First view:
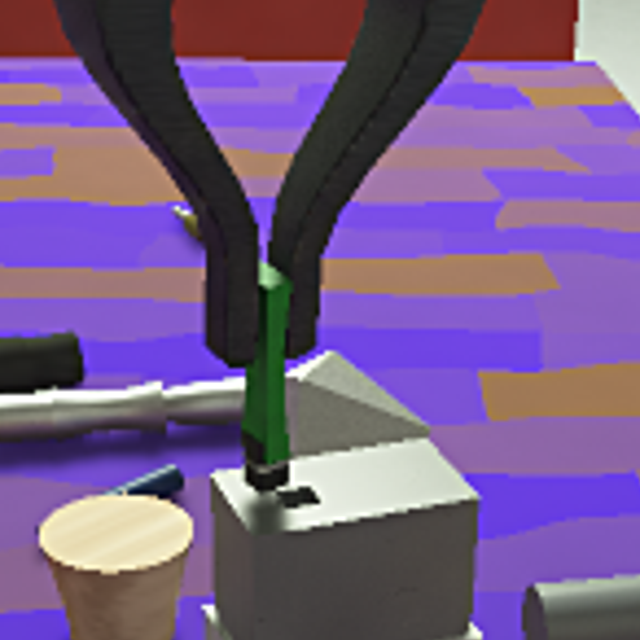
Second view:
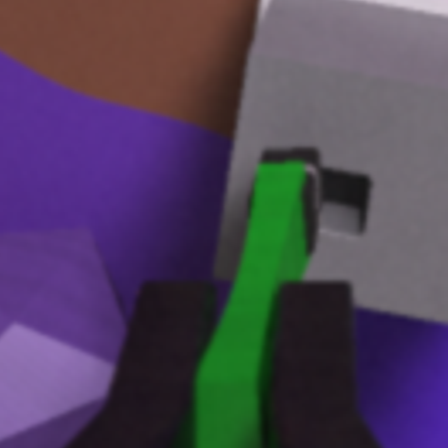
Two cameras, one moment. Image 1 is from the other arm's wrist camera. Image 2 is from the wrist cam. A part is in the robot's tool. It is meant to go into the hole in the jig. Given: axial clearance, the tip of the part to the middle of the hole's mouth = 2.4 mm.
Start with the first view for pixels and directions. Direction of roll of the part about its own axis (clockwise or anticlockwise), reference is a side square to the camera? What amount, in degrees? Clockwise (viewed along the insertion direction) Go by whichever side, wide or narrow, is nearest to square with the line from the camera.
Hard to tell from this view: somewhere between 7 deg clockwise and 50 deg anticlockwise. I'd look again from closer, or from another side.
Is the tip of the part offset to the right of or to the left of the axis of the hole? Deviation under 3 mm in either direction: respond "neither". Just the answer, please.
Left
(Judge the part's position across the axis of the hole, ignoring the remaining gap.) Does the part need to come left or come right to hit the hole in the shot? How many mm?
Right, 6 mm
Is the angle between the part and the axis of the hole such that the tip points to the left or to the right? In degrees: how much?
0 deg
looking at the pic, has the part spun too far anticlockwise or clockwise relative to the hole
anticlockwise
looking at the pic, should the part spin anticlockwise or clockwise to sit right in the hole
clockwise
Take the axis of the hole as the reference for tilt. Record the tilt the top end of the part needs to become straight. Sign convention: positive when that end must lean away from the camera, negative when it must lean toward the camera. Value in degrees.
4°
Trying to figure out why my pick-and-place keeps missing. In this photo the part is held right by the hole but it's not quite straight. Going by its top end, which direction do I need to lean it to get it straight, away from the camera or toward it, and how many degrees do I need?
Away from the camera, 4°
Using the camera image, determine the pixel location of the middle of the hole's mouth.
(298, 497)
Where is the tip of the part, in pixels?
(265, 482)
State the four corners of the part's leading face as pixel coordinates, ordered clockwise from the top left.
(241, 479), (270, 469), (290, 485), (260, 496)
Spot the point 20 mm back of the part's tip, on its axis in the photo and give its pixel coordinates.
(264, 382)
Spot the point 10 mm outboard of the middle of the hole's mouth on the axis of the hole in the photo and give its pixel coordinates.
(298, 447)
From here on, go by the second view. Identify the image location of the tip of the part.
(292, 175)
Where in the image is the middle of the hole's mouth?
(337, 202)
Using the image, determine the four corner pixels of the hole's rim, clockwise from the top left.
(312, 165), (372, 177), (363, 238), (302, 226)
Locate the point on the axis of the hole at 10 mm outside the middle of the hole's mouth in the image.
(333, 246)
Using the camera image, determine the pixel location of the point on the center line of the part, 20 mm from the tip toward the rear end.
(267, 284)
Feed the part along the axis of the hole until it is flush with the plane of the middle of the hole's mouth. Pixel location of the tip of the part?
(294, 166)
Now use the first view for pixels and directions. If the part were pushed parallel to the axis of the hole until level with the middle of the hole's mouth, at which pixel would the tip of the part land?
(265, 494)
